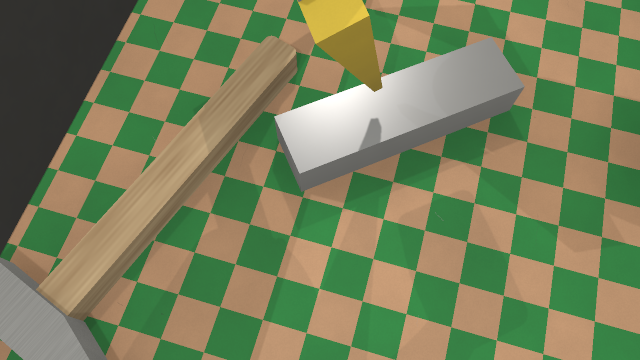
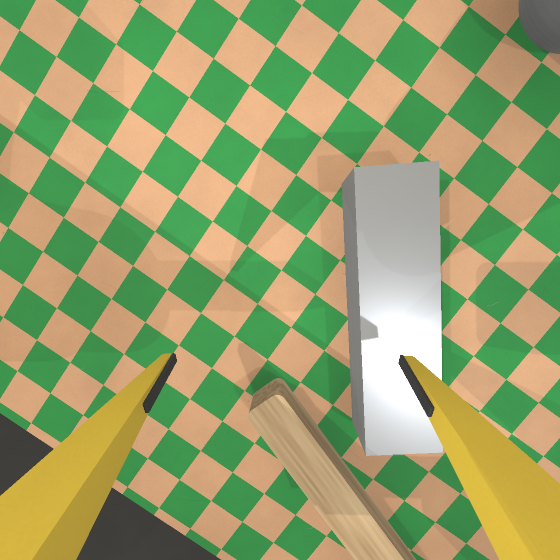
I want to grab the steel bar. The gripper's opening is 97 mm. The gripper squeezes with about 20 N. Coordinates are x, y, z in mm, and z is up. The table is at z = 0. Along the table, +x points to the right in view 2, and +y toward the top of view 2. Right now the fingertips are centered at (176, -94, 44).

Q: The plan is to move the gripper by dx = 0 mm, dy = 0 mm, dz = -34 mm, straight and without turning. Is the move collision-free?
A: No.

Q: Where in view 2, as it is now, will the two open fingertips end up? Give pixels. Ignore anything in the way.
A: (201, 334) and (372, 335)
